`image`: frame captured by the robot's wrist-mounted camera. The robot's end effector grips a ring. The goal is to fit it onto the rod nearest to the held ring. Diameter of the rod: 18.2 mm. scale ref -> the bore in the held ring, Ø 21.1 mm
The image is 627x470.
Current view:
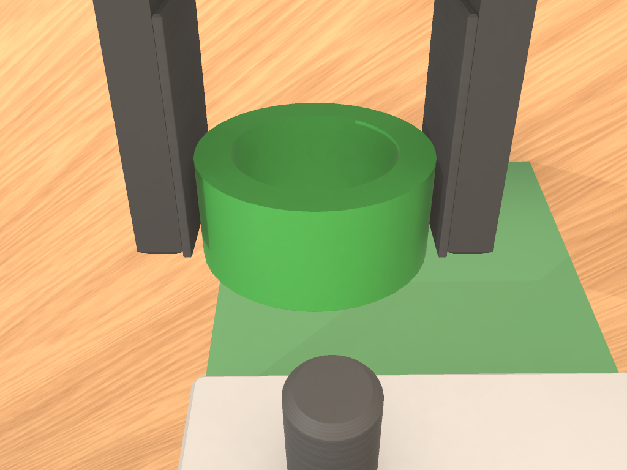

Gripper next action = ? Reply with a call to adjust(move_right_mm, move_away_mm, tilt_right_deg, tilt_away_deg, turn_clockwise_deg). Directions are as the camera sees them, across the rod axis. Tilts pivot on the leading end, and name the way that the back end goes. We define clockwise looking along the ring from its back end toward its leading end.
adjust(2.6, 2.5, -1, -8, 0)
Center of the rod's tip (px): (332, 388)
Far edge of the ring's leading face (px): (315, 188)
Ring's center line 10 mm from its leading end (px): (315, 177)
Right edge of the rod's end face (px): (372, 388)
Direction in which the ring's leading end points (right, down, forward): [0.00, 0.84, 0.55]
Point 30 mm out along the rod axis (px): (333, 265)
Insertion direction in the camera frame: [0.01, 0.75, 0.66]
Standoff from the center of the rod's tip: 36.8 mm
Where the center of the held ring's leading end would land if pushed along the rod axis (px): (317, 400)
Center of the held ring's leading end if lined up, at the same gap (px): (333, 230)
